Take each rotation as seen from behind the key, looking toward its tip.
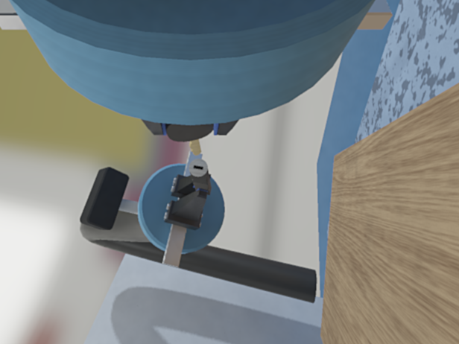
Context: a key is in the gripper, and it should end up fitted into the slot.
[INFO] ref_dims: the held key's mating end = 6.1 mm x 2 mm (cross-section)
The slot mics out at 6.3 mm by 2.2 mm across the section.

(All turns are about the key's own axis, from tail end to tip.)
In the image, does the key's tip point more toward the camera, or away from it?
Away
